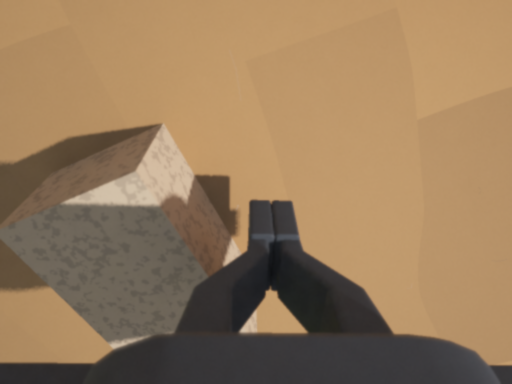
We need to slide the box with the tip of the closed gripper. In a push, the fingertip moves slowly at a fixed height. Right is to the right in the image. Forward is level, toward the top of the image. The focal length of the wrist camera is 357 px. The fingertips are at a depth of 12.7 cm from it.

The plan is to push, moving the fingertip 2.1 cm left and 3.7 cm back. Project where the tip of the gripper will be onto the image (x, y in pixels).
(214, 300)

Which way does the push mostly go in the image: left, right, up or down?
down

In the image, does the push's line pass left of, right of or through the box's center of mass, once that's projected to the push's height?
Right of it

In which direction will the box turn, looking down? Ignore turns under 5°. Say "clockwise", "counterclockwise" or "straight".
clockwise

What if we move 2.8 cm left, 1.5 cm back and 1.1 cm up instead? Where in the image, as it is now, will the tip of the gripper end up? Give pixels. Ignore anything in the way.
(191, 280)

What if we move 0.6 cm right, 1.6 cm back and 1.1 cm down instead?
(280, 241)

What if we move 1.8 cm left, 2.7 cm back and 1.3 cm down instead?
(224, 261)

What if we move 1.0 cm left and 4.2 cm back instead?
(242, 309)
